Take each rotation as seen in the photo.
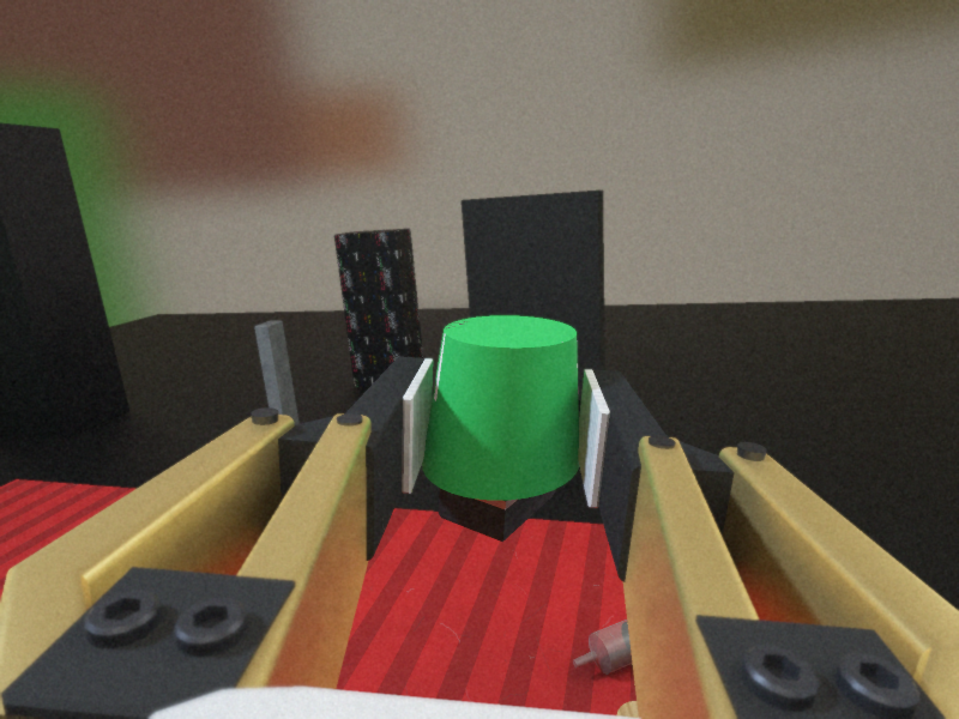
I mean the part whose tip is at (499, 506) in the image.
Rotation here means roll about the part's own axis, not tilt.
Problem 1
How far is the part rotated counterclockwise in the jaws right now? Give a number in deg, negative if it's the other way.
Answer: -28
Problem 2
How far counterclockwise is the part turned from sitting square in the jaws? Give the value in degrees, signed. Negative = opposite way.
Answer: -28
